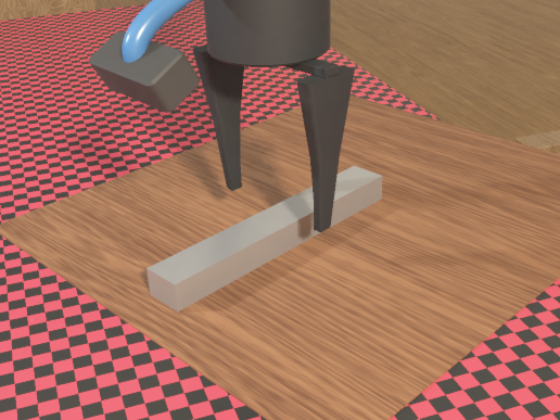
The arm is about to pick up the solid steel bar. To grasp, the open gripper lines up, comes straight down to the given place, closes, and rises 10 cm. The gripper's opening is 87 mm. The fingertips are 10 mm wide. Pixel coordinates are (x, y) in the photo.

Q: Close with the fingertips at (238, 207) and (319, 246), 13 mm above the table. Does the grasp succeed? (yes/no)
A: yes
